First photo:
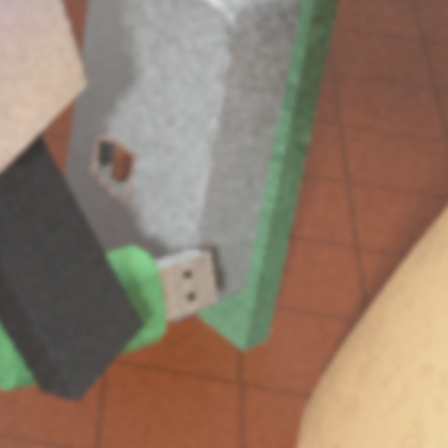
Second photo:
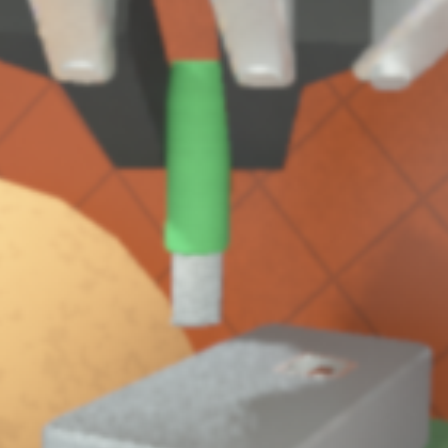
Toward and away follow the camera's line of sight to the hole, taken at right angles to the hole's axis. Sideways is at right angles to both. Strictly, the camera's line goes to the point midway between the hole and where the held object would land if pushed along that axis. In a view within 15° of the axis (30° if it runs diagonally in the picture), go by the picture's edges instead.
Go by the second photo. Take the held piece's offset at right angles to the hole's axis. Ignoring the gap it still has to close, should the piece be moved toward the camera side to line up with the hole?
Yes

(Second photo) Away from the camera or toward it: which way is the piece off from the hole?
away

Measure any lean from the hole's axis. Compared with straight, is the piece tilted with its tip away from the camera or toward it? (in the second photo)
It's tilted with its tip away from the camera.

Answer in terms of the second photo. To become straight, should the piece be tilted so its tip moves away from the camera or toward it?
It should be tilted so its tip moves toward the camera.

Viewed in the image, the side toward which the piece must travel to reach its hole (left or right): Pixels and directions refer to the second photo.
Right

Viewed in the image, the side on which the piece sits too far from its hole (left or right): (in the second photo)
Left
